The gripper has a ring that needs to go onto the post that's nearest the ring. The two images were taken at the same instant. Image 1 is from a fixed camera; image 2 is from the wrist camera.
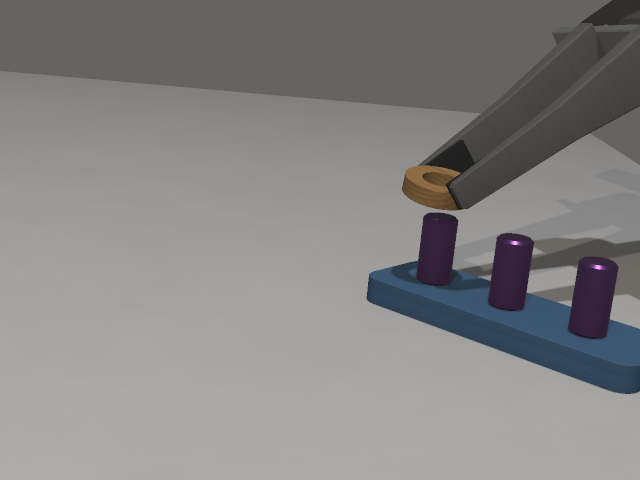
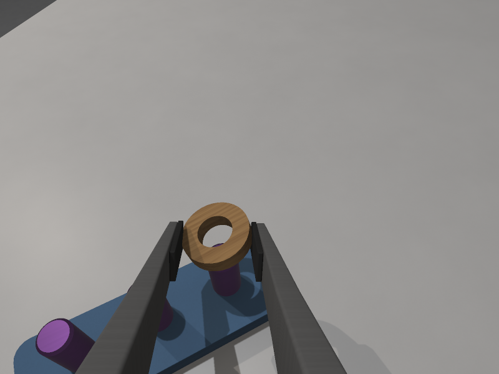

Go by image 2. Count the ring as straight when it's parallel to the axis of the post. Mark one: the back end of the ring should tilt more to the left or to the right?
right
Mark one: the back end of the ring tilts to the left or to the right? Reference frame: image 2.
left
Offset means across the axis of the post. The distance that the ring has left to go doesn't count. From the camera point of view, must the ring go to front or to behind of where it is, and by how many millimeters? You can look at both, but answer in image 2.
To front, 3.3 mm
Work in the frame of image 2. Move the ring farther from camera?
No
